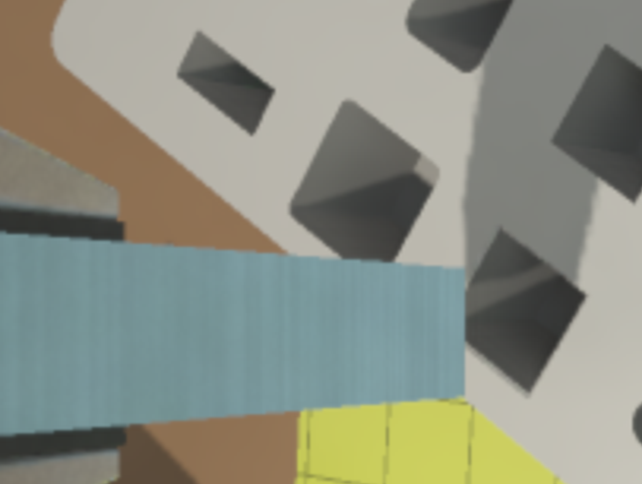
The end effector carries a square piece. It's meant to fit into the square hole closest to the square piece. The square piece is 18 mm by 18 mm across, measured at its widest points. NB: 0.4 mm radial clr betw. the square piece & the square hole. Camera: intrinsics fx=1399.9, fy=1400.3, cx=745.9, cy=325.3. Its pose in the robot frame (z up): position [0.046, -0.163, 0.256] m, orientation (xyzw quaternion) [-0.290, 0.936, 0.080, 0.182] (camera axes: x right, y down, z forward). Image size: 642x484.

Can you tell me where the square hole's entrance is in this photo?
(512, 310)

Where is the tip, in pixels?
(412, 332)

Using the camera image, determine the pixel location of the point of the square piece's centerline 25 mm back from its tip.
(297, 333)

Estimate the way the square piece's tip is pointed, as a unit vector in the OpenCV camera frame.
[0.36, 0.00, 0.93]

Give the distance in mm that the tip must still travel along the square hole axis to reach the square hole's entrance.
24.1 mm

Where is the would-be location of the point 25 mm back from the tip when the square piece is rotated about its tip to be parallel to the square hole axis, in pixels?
(292, 342)

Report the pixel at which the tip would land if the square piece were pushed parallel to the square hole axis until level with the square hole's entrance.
(505, 325)

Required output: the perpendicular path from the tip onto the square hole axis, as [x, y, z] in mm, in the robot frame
[0.1, -2.7, 0.0]

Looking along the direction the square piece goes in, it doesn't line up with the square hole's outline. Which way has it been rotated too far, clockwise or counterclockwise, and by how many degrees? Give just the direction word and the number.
counterclockwise 35

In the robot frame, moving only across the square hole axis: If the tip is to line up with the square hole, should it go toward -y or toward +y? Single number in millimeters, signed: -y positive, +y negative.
2.7

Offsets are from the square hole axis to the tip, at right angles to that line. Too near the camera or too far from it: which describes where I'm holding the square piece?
Too far from it.

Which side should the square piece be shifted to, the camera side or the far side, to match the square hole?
The camera side, 1.5 mm.

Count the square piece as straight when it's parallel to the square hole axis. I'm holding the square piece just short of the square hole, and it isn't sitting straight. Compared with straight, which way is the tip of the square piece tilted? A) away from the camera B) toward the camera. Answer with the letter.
A

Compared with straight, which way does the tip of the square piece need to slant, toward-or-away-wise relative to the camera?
Toward the camera

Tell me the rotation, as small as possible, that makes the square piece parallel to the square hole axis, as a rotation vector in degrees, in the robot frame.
[-3, 0, 0]

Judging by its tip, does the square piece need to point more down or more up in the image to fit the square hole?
up
